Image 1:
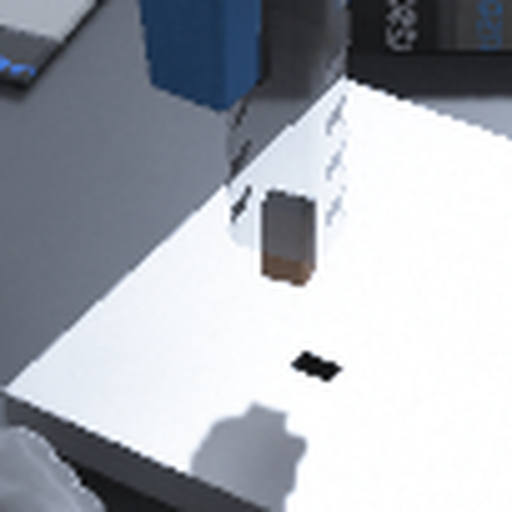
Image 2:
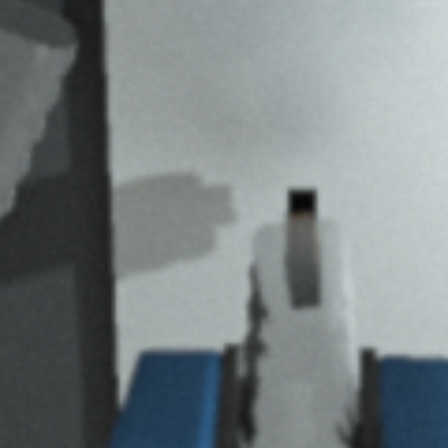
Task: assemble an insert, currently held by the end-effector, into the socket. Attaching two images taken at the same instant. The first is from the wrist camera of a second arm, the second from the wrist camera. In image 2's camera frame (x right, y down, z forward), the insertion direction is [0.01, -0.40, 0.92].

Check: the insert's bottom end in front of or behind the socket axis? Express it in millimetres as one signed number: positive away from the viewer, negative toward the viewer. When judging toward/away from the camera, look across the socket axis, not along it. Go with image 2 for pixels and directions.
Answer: -3.3
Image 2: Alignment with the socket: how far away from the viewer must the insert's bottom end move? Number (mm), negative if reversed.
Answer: 3.3
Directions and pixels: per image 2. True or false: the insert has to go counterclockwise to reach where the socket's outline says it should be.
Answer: False.
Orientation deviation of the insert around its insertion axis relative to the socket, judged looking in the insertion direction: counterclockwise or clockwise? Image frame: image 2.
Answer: counterclockwise
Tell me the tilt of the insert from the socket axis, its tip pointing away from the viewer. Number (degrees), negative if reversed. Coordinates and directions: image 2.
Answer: 0
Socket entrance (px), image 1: (316, 366)
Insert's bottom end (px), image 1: (288, 275)
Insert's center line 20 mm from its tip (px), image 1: (286, 102)
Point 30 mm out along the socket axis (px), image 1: (315, 111)
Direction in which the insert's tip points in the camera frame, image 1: [0.03, 0.70, 0.72]
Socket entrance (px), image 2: (301, 210)
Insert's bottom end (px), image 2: (304, 233)
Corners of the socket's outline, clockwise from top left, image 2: (287, 188), (318, 189), (316, 231), (286, 230)
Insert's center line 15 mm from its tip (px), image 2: (301, 330)
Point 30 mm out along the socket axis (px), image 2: (297, 403)
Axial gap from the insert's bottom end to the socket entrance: 9.7 mm
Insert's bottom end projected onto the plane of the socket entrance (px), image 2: (305, 181)
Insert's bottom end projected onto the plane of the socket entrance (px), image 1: (289, 353)
